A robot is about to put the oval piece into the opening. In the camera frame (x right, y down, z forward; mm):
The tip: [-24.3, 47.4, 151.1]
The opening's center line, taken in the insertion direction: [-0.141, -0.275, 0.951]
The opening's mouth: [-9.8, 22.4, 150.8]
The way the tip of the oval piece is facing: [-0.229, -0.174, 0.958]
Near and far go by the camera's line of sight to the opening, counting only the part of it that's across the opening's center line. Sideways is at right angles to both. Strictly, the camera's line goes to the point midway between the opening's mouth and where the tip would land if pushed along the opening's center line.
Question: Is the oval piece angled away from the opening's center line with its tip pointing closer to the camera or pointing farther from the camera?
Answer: Farther

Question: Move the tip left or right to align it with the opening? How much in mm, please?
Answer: Right, 16.0 mm

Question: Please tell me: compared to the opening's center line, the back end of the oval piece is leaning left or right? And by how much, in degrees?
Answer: Right, 5.3°

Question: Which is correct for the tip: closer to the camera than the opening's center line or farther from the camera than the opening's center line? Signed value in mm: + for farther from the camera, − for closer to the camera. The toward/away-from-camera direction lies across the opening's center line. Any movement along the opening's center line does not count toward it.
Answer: 23.6
